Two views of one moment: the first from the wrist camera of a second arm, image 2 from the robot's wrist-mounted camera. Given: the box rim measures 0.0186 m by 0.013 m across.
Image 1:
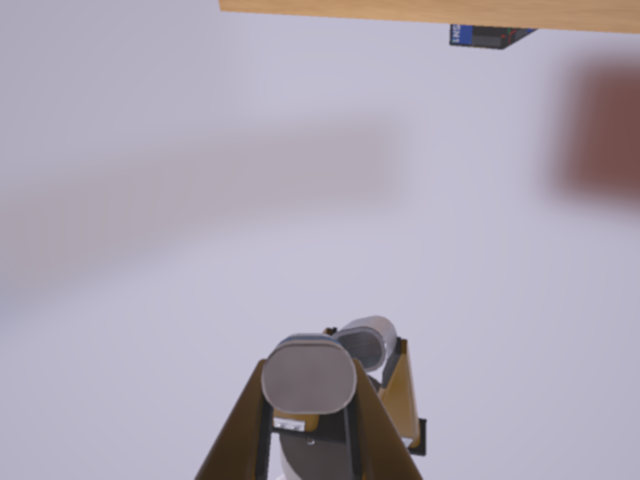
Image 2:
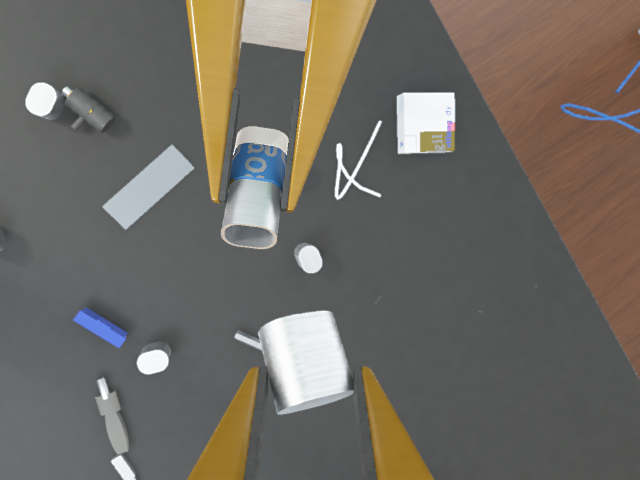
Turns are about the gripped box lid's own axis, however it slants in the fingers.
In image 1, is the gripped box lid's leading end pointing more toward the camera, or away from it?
toward
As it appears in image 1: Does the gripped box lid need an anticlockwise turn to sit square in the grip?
no
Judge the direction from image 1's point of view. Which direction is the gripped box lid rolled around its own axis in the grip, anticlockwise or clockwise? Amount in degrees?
anticlockwise, 22.7 deg
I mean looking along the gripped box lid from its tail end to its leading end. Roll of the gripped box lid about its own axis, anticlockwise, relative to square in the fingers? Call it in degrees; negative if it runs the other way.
-22.7
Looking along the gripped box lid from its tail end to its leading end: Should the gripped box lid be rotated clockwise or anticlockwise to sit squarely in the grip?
anticlockwise
